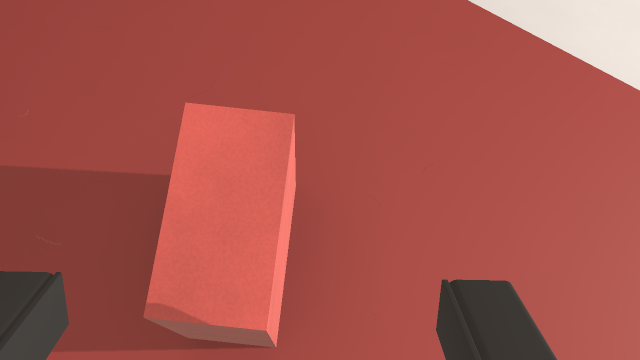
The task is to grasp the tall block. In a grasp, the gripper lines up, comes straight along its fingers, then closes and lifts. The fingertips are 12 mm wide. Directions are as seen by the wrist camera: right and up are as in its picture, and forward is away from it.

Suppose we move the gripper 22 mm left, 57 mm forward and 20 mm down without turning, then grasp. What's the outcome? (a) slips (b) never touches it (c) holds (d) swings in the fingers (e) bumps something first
c
